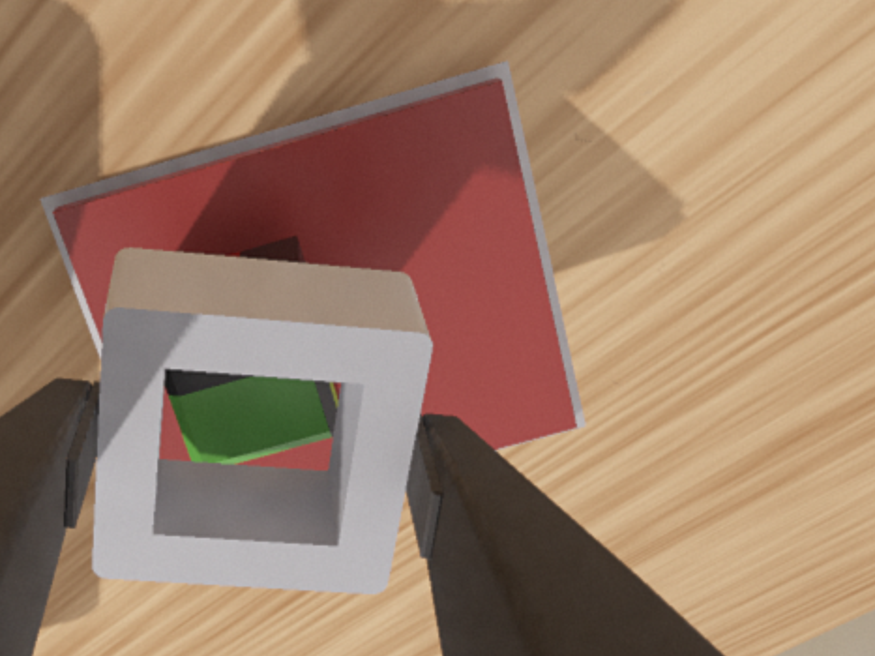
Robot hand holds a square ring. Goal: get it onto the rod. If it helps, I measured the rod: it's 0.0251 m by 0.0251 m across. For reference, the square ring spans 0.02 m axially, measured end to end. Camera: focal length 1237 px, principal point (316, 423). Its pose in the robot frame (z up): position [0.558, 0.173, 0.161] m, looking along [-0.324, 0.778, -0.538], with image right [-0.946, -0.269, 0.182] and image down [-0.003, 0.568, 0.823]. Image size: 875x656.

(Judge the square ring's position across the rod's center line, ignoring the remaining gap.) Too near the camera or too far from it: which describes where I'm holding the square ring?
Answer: Too near the camera.
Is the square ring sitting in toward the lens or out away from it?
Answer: in
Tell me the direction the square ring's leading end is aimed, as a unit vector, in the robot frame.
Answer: [-0.22, 0.41, -0.89]
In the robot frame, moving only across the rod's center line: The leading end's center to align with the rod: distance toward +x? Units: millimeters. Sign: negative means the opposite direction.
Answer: 1
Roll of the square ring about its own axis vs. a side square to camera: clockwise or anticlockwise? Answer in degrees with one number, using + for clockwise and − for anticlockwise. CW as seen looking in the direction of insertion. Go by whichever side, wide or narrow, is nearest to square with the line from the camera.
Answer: 8
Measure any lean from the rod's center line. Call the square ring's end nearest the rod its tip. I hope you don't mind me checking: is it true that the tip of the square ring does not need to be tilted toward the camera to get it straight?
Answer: Yes
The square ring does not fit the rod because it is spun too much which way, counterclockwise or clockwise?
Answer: clockwise
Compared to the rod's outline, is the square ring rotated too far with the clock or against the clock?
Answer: with
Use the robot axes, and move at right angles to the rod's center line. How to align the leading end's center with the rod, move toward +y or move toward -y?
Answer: +y
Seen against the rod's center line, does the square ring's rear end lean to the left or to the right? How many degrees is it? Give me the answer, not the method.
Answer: Right, 2 degrees
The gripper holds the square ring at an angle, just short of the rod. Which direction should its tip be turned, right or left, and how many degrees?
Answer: Right, 2 degrees
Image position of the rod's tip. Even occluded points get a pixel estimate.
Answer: (247, 390)
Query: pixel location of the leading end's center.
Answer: (252, 390)
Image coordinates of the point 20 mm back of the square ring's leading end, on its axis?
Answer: (255, 460)
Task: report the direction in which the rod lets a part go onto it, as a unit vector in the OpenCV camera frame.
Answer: [-0.03, -0.40, 0.92]
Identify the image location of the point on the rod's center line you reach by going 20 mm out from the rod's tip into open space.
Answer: (244, 443)
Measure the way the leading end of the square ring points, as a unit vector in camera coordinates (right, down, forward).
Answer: [-0.07, -0.50, 0.86]
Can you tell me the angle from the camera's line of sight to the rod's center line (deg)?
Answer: 22 degrees
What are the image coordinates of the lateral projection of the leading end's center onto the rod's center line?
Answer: (246, 407)
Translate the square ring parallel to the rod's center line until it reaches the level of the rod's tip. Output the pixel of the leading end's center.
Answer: (252, 373)
